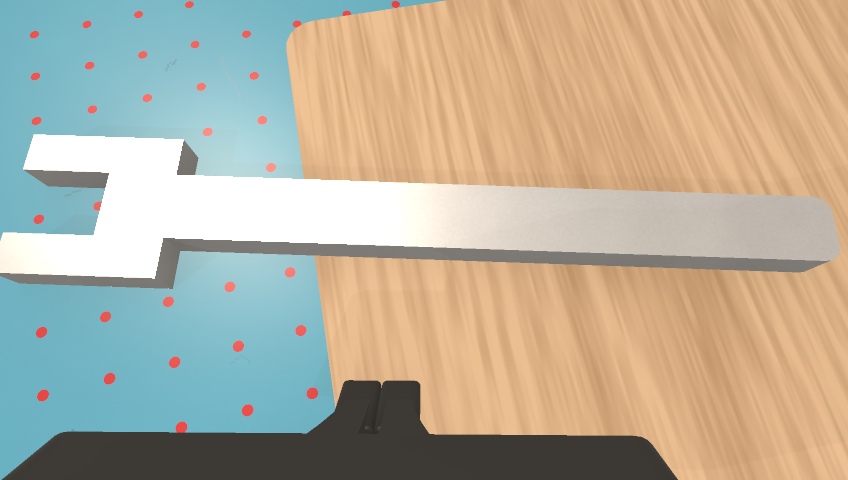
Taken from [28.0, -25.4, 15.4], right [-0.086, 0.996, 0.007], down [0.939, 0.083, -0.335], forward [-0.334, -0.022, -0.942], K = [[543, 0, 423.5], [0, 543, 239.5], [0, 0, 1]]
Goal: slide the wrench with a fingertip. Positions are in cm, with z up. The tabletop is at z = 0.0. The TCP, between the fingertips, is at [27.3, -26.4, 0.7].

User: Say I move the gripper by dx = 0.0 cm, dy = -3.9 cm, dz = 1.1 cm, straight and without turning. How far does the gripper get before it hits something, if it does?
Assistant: All the way
